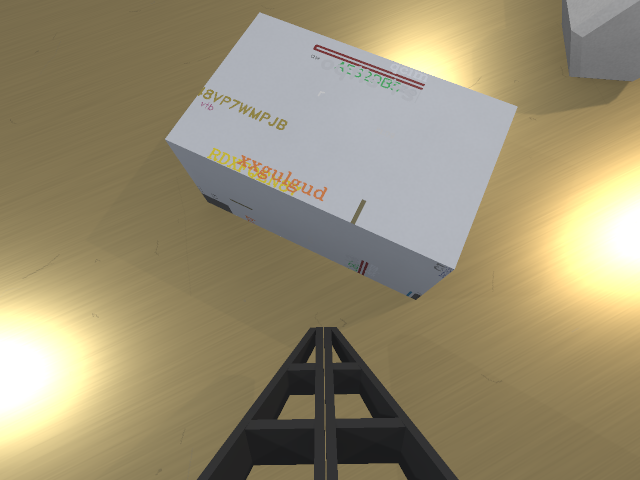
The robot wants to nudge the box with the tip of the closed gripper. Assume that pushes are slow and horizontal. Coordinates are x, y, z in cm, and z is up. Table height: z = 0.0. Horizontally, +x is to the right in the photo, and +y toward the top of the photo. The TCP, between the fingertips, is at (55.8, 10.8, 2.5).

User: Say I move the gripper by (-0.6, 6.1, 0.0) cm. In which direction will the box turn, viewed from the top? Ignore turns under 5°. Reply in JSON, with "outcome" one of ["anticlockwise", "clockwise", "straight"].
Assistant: {"outcome": "clockwise"}
